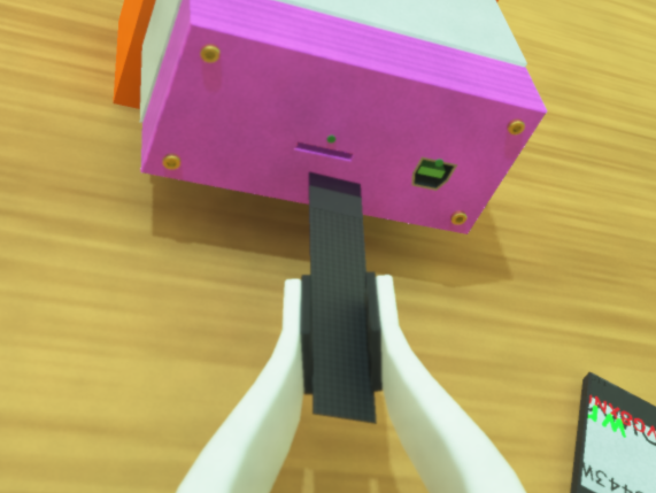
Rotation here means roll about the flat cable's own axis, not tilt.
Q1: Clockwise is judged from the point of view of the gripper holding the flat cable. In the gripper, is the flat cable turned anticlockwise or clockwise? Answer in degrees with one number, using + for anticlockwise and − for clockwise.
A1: -23
